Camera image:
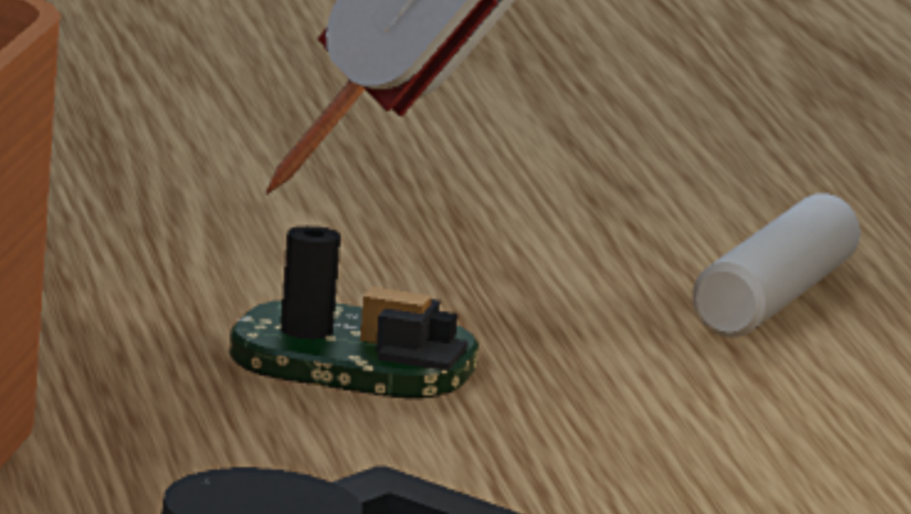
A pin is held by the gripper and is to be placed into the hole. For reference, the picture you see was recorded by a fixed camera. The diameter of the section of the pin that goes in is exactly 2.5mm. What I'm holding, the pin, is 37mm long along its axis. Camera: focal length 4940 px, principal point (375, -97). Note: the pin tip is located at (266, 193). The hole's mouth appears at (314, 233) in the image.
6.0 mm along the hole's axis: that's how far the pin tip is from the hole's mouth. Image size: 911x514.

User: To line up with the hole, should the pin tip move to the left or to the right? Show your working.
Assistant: Leading end at (266, 193), hole at (314, 233)
Gap along the axis ≈ 6.0 mm
Pushed straight in, it lands at (263, 236)
Its miss has a component of 50.5 px to the left
Scale that way ≈ 7.44 px/mm
Offset = 50.5 / 7.44 = 6.8 mm
Answer: right
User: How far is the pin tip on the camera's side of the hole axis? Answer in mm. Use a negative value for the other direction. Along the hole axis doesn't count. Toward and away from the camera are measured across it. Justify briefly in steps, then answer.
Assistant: Leading end at (266, 193), hole at (314, 233)
Gap along the axis ≈ 6.0 mm
Pushed straight in, it lands at (263, 236)
Its miss has a component of 6.7 px nearer to the camera
Scale that way ≈ 2.24 px/mm
Offset = 6.7 / 2.24 = 3.0 mm
Answer: 3.0
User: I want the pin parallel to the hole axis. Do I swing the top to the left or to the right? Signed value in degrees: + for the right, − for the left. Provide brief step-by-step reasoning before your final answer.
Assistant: Leading end at (266, 193)
10 mm back along its center line: (313, 137)
If it were straight, that would be at (271, 122)
The difference has a component of 42.8 px to the right
At about 7.5 px/mm, that's 42.8 / 7.5 = 5.7 mm
Its top leans asin(5.7 / 10) = 35° that way, so its leading end points to the left
Answer: -35
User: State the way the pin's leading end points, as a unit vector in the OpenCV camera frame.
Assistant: [-0.63, 0.76, 0.14]
